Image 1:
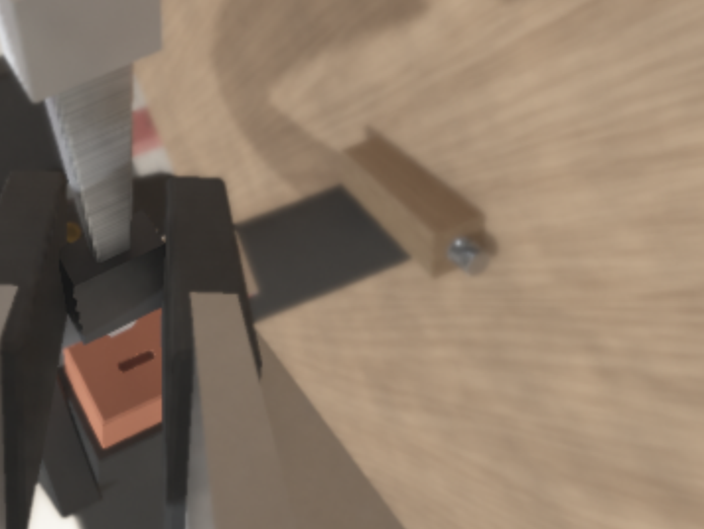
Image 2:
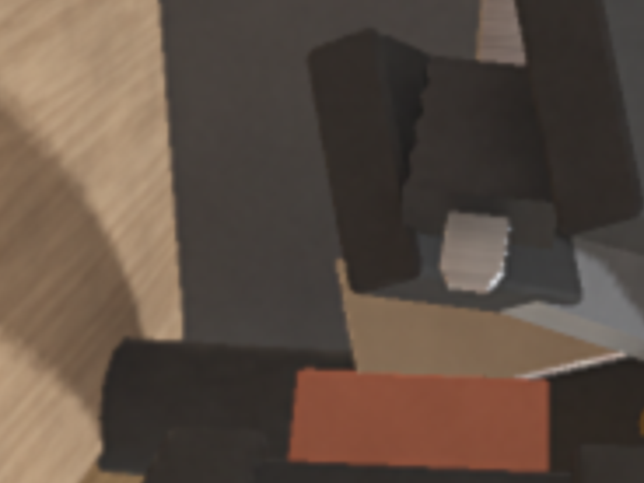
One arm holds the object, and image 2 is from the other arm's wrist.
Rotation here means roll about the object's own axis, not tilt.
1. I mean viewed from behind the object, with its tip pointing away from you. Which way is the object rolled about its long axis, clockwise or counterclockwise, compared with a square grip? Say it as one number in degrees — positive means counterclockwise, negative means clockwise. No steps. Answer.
29.1
